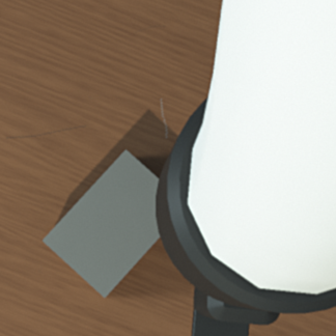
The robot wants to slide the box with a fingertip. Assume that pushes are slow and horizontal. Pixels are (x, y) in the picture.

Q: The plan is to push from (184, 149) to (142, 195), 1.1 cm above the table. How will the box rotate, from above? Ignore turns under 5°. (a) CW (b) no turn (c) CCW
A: b
